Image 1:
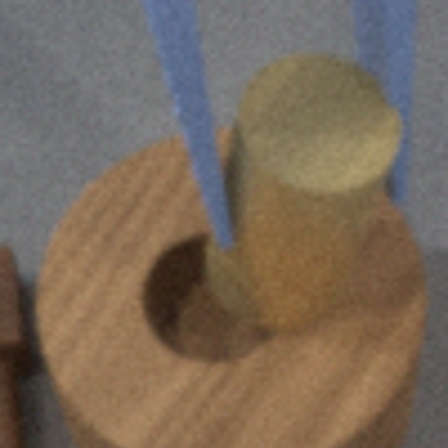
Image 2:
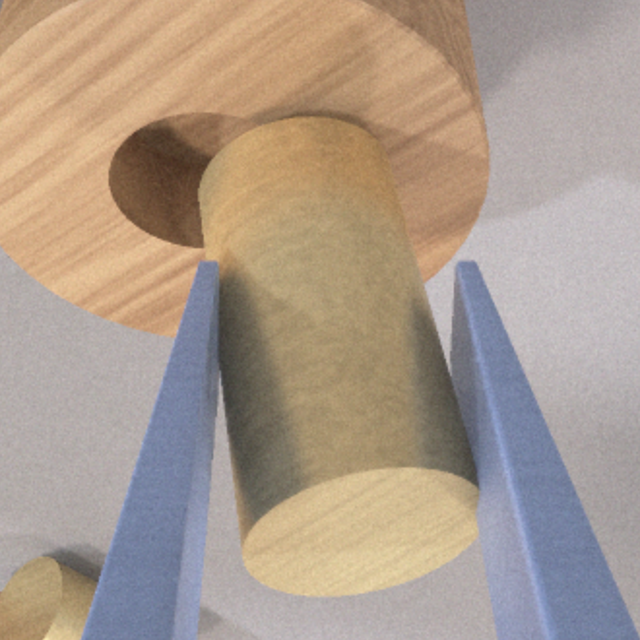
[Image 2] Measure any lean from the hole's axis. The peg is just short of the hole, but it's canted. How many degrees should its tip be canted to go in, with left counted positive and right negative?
-9°
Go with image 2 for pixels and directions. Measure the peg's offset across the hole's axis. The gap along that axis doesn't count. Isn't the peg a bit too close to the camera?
Yes
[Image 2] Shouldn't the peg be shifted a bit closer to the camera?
No
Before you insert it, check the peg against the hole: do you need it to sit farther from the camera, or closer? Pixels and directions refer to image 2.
Farther
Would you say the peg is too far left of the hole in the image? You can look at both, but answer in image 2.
No
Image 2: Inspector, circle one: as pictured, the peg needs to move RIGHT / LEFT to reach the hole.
Left
